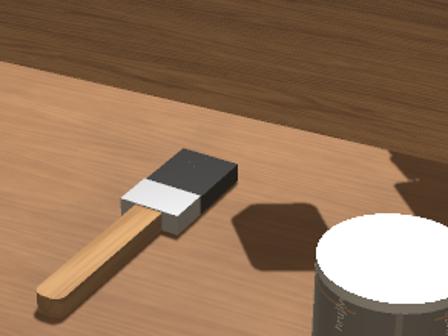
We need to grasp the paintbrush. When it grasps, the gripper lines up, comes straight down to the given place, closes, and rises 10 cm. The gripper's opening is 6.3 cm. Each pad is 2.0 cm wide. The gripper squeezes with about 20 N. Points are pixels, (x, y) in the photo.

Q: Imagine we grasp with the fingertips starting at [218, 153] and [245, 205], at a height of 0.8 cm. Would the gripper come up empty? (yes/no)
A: yes
